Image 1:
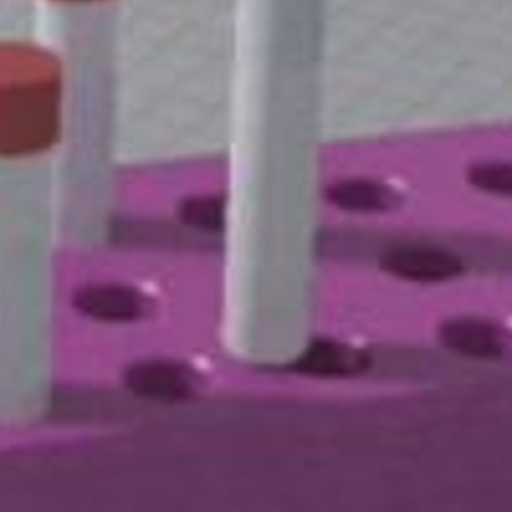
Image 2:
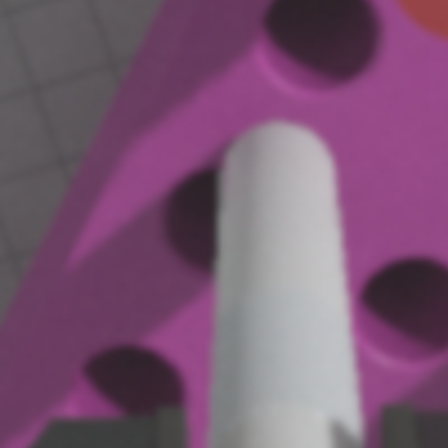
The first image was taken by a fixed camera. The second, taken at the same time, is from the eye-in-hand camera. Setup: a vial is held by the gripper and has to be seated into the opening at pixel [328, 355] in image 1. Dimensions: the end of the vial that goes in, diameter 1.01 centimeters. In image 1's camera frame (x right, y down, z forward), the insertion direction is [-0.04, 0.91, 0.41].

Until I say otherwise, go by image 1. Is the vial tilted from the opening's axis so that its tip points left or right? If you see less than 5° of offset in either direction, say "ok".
ok
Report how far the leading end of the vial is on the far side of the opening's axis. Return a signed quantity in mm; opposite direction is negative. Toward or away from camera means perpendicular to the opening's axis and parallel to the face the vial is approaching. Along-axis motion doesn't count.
0
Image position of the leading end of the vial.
(265, 346)
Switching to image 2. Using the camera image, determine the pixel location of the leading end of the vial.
(277, 172)
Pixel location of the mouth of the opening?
(220, 223)
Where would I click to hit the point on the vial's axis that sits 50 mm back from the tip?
(284, 426)
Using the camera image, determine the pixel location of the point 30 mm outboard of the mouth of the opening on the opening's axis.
(214, 364)
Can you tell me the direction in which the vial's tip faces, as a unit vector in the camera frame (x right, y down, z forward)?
[0.04, -0.30, 0.95]
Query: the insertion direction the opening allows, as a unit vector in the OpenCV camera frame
[0.03, -0.30, 0.95]
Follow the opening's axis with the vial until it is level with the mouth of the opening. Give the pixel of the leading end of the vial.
(277, 168)
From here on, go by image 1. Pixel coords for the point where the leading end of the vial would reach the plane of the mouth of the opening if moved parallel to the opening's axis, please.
(264, 353)
